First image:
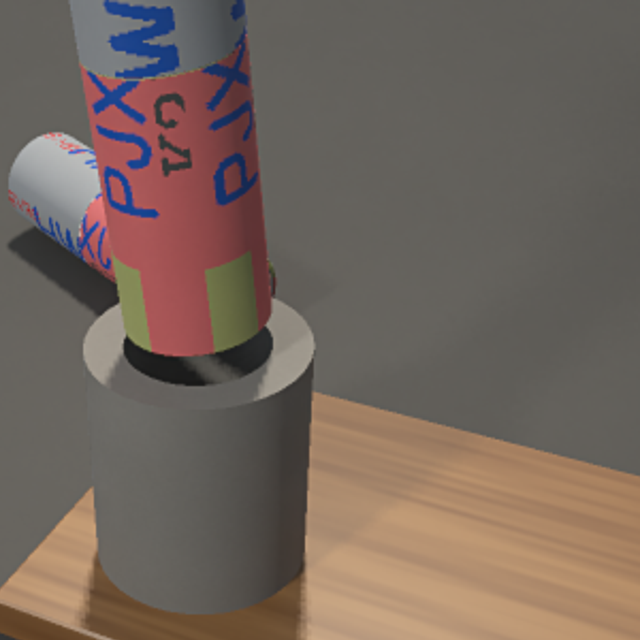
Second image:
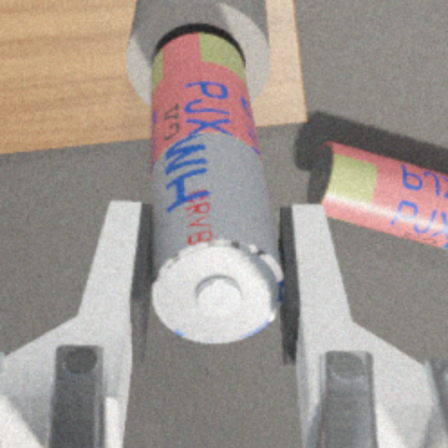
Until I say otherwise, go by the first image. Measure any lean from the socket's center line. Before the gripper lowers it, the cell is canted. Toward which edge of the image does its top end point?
Left
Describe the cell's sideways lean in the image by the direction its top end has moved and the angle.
Left, 6°
